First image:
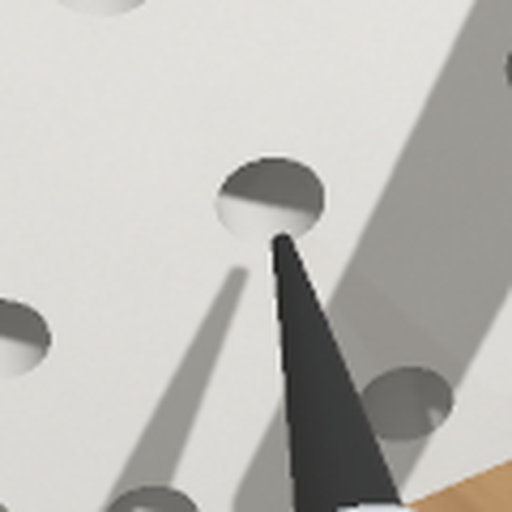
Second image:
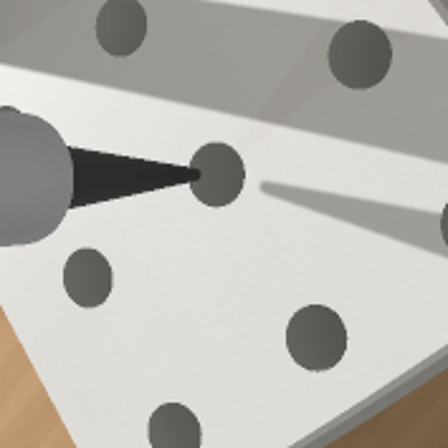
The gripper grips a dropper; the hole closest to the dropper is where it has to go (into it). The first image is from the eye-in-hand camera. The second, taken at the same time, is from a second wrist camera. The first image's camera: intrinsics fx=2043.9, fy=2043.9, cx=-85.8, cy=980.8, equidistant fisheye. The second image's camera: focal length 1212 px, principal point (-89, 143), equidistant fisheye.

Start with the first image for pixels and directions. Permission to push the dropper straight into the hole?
Yes. It's lined up and straight, so guide it straight in.
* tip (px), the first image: (281, 241)
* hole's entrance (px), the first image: (270, 202)
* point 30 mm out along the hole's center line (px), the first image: (326, 425)
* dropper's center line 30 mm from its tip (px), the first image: (339, 477)
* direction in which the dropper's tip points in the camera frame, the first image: [-0.02, -0.84, 0.55]
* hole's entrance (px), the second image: (216, 174)
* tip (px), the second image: (195, 174)
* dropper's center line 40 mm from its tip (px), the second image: (25, 178)
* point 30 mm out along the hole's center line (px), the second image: (103, 177)
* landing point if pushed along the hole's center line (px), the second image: (215, 174)
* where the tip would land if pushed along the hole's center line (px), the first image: (271, 201)

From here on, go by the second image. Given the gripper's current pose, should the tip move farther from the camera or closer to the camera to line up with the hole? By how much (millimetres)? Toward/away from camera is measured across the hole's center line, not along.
0 mm

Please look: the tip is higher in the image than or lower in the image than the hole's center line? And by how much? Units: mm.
0 mm
